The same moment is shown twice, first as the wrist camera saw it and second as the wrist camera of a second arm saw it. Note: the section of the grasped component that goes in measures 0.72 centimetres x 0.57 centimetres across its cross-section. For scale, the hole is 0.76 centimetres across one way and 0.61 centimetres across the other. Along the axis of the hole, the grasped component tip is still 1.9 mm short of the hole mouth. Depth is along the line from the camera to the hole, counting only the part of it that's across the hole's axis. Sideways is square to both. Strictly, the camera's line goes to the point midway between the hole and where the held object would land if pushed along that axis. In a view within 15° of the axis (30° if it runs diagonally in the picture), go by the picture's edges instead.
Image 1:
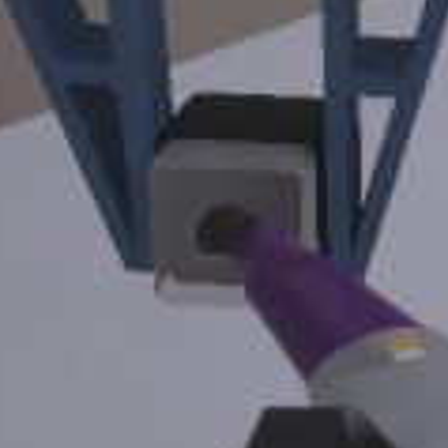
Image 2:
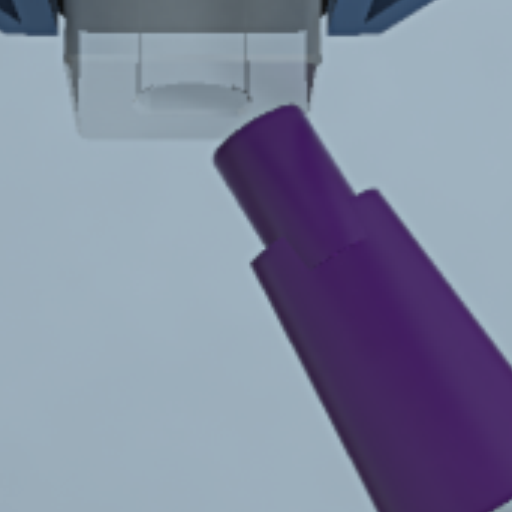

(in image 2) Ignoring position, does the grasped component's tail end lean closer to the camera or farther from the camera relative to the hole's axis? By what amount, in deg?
farther, 1°
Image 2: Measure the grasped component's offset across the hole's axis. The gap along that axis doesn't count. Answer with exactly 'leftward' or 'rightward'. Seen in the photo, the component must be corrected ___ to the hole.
leftward
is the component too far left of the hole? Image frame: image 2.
no
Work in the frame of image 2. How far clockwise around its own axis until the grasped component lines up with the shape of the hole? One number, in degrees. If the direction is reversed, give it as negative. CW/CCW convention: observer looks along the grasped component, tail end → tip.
3
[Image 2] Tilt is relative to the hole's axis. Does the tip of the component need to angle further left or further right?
Further right
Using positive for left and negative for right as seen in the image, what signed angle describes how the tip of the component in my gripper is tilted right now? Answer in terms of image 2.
30°
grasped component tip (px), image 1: (264,254)
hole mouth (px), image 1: (227,239)
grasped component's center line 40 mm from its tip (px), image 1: (434,423)
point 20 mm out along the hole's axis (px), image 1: (184,318)
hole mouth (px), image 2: (192,103)
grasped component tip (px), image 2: (255,133)
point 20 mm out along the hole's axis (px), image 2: (192,390)
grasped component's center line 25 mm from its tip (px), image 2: (450,444)
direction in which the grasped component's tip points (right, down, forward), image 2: [-0.51, -0.83, 0.22]
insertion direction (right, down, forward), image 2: [0.00, -0.96, 0.26]
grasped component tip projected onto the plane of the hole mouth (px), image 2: (255,107)
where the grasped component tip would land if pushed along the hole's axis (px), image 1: (267,247)
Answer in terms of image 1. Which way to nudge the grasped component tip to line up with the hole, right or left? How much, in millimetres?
left, 4.2 mm
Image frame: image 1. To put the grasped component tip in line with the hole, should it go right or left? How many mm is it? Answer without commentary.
left, 4.2 mm
